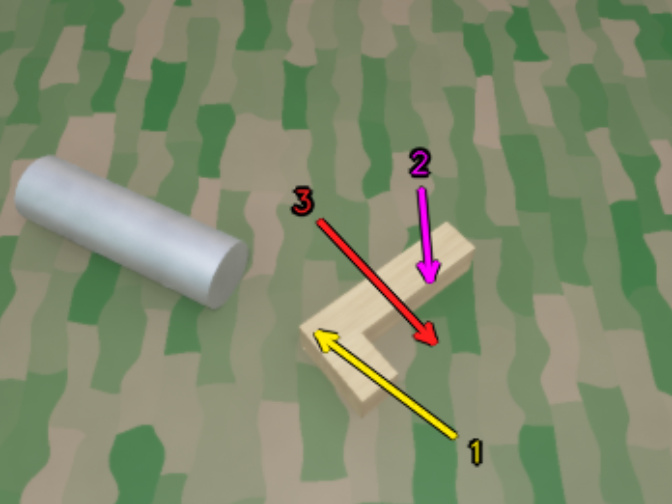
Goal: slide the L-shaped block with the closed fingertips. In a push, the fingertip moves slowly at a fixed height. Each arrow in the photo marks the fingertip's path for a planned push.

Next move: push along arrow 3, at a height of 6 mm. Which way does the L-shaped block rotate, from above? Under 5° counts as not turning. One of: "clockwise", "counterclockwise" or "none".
clockwise
